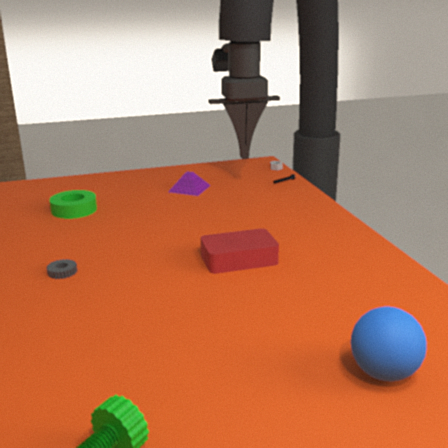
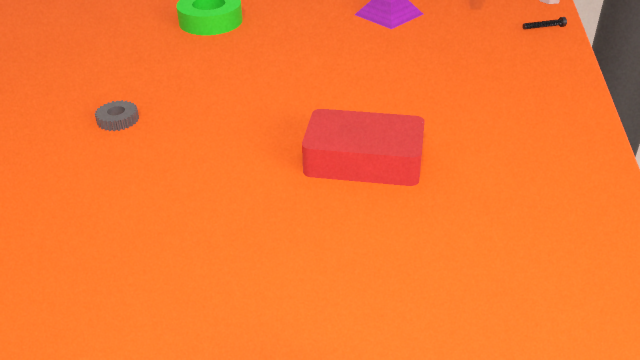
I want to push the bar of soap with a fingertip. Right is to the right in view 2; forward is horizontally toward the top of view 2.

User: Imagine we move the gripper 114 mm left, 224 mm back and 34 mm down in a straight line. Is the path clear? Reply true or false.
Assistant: false
